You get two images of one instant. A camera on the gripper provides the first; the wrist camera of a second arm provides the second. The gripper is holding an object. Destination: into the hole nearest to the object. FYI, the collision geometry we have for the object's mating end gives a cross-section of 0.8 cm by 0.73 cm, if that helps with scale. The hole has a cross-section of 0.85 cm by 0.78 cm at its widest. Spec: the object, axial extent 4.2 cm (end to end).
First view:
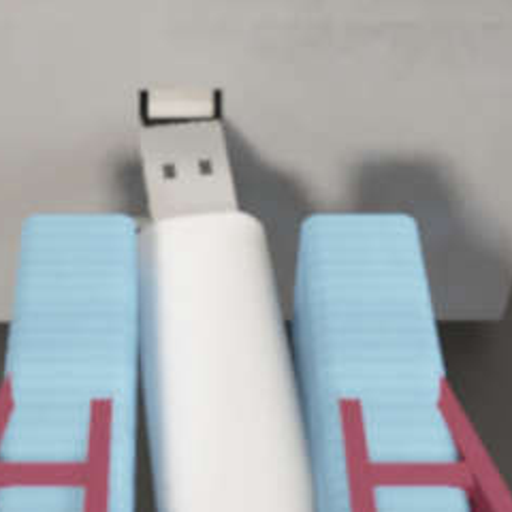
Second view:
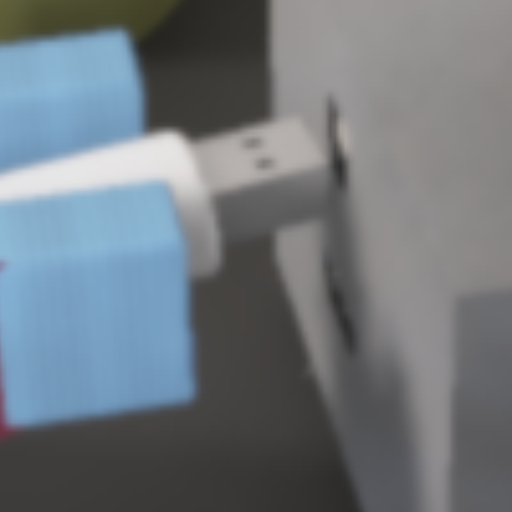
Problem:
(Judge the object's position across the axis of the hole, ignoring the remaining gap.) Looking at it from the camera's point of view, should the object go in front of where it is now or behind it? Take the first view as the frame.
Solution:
front
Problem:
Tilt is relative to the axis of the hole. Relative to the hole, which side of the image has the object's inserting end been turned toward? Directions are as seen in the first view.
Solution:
Left
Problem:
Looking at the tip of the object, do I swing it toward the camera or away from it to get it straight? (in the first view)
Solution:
Away
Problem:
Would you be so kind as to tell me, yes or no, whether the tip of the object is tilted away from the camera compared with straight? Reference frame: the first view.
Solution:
No
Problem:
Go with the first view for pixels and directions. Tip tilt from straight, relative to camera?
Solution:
3.3° toward the camera.
